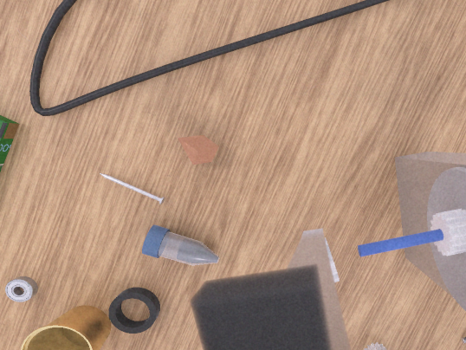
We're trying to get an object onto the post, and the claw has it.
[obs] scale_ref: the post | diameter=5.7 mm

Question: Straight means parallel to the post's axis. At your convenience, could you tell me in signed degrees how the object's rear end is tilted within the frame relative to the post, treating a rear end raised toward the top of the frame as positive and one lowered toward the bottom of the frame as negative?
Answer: -6°
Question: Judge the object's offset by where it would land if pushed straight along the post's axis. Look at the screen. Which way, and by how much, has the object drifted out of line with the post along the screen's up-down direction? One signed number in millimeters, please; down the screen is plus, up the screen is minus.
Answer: +1.2 mm
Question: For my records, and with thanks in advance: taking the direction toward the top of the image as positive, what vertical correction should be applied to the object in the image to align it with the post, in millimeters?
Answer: +1.2 mm
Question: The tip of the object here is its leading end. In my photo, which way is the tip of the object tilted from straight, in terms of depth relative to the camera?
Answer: Toward the camera
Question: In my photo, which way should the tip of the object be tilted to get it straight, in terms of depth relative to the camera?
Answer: Away from the camera
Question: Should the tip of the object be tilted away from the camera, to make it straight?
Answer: Yes
